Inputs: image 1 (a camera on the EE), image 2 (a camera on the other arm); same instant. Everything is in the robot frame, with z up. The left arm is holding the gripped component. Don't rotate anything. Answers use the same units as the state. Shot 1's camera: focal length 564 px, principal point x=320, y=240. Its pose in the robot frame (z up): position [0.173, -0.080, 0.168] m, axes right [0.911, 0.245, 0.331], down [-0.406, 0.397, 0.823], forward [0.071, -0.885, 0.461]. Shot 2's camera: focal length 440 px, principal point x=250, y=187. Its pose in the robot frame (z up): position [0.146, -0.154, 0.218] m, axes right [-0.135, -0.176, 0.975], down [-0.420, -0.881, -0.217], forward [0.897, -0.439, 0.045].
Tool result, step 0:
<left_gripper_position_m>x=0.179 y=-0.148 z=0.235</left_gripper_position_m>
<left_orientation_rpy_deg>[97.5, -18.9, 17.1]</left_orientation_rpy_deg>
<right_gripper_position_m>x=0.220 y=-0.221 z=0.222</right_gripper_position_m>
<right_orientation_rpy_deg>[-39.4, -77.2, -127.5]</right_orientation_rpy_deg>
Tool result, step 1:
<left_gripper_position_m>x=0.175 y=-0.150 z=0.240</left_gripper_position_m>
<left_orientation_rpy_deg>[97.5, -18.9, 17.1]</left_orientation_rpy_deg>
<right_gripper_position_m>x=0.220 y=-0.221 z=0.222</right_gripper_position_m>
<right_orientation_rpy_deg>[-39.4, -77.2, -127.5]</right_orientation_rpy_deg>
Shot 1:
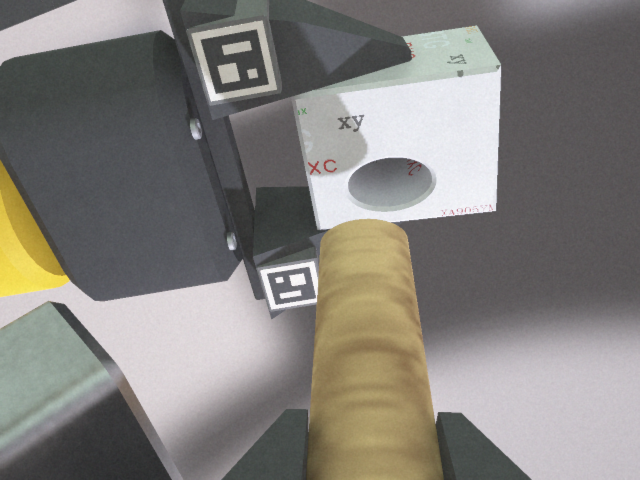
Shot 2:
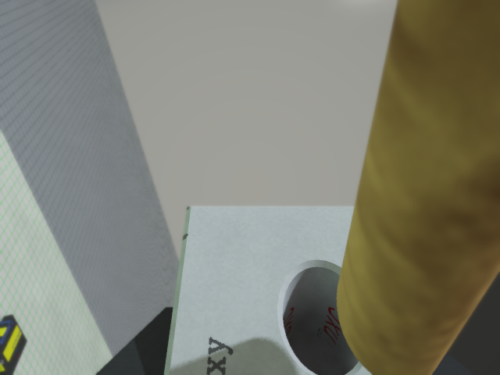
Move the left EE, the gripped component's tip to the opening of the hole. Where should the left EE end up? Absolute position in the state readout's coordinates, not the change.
x=0.188 y=-0.161 z=0.233

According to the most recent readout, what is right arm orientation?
[-39.4, -77.2, -127.5]

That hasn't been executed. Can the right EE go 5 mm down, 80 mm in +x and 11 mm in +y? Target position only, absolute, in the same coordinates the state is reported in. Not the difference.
x=0.300 y=-0.210 z=0.217

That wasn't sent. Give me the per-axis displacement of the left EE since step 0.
x=-0.004 y=-0.002 z=0.005
